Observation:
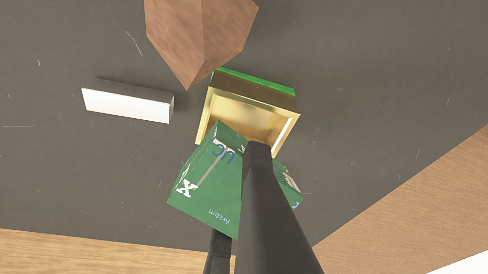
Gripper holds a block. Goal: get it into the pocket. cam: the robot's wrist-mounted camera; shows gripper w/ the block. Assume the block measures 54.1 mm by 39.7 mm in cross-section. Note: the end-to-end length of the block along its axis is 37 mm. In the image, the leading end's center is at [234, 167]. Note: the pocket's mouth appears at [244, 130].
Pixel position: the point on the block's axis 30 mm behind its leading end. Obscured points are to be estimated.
[236, 193]

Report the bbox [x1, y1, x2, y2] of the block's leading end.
[181, 119, 284, 207]

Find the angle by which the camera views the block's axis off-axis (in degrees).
26.6°

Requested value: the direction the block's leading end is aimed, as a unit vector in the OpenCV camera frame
[-0.09, -0.31, 0.95]

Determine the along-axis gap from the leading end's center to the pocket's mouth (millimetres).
35.0 mm

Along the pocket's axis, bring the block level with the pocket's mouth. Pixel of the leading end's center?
[237, 134]

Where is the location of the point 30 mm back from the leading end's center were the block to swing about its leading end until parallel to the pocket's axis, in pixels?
[230, 207]

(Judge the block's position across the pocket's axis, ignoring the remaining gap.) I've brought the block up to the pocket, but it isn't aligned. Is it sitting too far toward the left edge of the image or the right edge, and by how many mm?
The left edge, 5.3 mm

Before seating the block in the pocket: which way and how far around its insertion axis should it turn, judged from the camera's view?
counterclockwise 19.6°

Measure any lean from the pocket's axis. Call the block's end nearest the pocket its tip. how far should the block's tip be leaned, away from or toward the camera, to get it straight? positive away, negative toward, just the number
-20.2°

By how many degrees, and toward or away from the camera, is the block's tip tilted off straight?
20.2 degrees, away from the camera.

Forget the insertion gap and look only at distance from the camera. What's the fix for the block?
Move it toward the camera.

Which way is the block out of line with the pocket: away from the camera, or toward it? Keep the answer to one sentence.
It is out of line away from the camera.

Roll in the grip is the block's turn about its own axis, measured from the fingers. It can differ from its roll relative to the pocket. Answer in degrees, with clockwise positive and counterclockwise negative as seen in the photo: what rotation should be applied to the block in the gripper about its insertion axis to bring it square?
-19.6°

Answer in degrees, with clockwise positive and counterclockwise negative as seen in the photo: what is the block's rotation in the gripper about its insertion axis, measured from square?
+19.6°

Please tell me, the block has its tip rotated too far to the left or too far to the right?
Too far to the left.

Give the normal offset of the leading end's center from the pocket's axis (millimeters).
7.0 mm
